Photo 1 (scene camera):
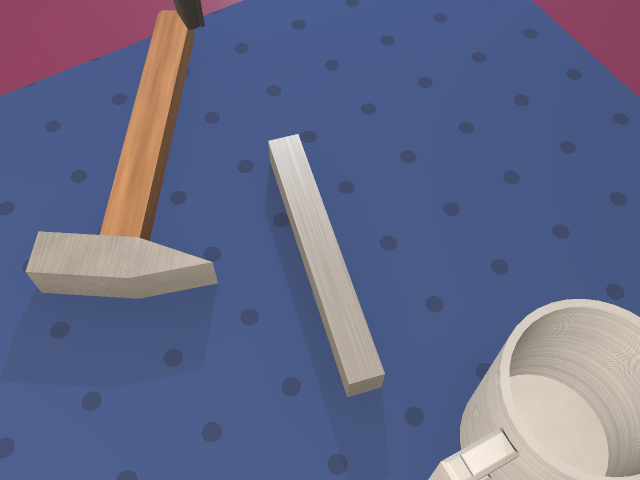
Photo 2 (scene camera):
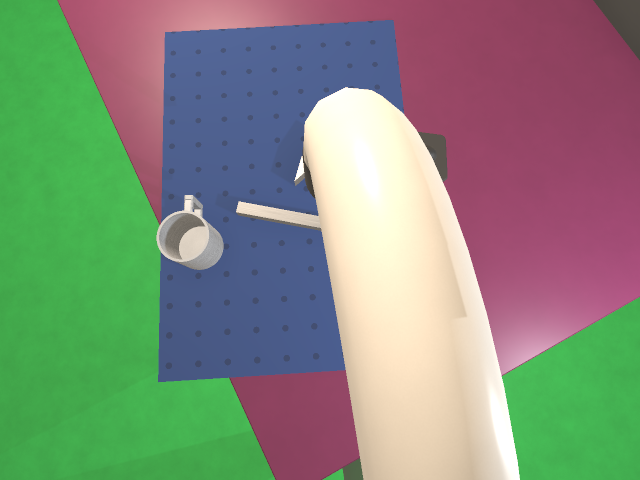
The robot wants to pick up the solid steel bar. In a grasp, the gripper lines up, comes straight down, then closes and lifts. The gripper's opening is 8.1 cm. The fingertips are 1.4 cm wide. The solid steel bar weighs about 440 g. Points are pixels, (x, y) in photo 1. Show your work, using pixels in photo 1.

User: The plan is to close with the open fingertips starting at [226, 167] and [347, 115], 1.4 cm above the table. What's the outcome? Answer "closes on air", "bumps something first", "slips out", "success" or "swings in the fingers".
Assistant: Way in: clear.
The fingers overlap it by 0.6 cm from their tips.
Width at the pads: 1.9 cm
Once gripped, the pads press on it about 5° from head-on.
Weight: about 440 g
Center of mass: [320, 255], 7.5 cm horizontally from the middle of where it's gripped
That's more twist than the pads can resist.
Answer: swings in the fingers
